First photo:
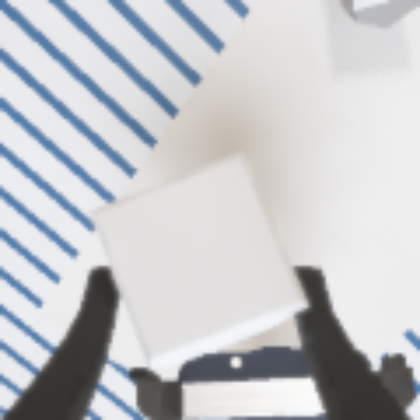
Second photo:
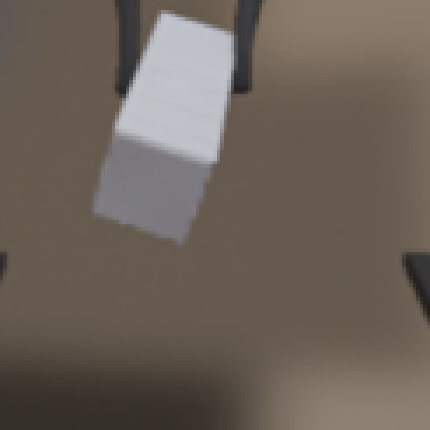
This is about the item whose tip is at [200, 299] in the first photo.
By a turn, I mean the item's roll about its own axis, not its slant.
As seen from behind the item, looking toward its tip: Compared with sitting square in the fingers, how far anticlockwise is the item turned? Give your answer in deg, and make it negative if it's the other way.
22

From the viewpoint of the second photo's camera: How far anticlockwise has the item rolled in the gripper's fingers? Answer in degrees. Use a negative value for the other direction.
-22

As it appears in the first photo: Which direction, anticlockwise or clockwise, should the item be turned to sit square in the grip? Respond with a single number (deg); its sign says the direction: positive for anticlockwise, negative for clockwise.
-22
